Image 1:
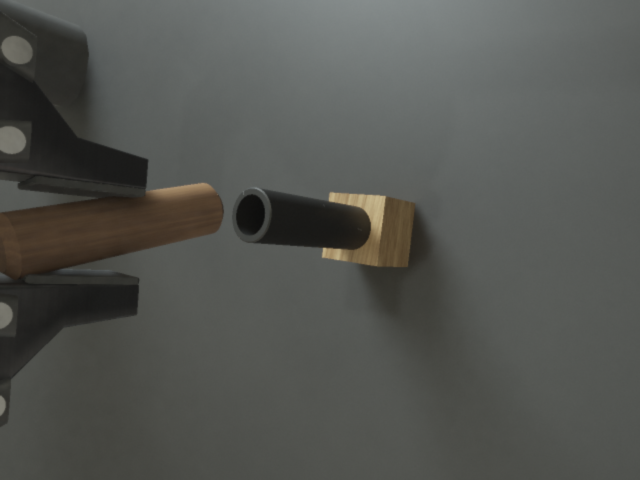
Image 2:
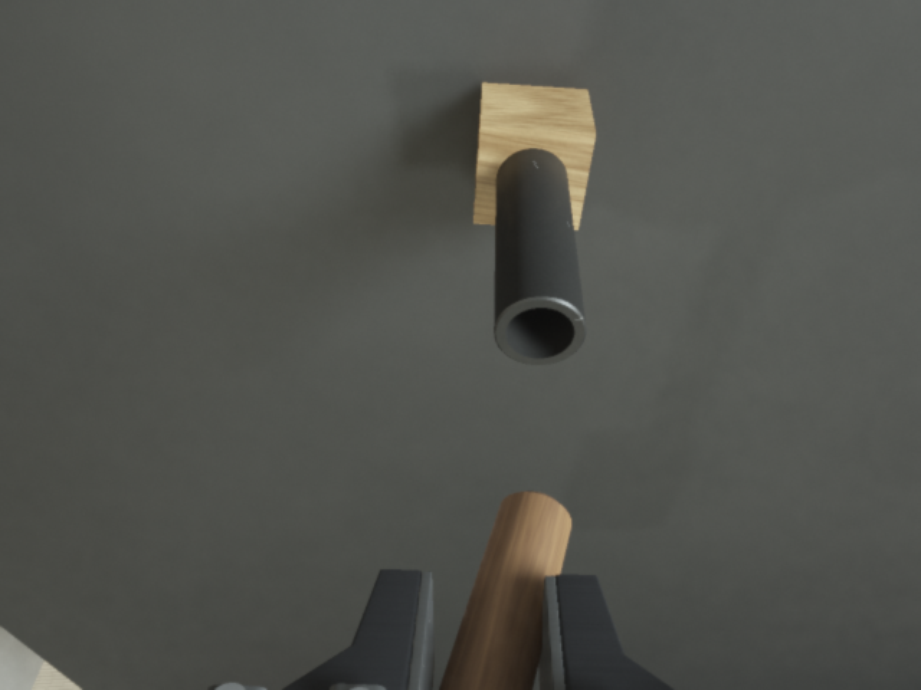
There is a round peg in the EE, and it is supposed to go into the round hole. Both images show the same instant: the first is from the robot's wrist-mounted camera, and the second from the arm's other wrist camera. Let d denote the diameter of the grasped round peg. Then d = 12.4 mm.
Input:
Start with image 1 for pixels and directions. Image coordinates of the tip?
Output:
(212, 207)

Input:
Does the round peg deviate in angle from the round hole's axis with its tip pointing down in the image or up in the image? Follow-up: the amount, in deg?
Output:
14.9 degrees up

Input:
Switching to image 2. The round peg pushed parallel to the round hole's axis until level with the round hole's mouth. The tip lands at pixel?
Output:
(532, 391)

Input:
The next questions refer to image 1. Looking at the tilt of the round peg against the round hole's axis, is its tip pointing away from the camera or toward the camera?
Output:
toward

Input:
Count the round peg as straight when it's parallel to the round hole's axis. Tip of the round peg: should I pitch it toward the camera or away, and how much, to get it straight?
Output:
Away, 2.0°

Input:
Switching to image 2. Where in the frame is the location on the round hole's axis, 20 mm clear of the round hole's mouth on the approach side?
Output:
(544, 415)

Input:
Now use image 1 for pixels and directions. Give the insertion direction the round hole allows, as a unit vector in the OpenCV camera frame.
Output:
[0.62, 0.05, 0.78]

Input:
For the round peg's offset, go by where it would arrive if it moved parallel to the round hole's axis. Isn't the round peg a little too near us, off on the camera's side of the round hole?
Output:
Yes

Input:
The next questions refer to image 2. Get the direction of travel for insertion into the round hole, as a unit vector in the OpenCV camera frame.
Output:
[0.04, -0.68, 0.73]

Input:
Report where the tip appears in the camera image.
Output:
(537, 508)

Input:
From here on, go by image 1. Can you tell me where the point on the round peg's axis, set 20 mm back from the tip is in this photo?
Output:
(137, 221)

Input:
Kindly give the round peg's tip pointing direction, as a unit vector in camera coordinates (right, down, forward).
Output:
[0.66, -0.20, 0.73]

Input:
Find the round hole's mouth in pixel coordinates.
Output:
(250, 214)

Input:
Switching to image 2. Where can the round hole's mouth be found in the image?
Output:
(540, 333)

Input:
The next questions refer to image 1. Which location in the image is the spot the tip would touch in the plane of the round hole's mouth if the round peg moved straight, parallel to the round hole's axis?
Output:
(287, 217)

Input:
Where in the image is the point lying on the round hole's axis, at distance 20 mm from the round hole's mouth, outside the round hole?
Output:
(197, 208)

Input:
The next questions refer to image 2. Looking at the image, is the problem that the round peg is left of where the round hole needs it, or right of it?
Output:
It's left of it.

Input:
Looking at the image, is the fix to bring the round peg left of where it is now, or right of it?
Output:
The fix is to bring it right.

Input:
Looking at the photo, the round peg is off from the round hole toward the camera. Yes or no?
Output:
No

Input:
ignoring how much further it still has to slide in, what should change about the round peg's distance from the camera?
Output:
make it closer
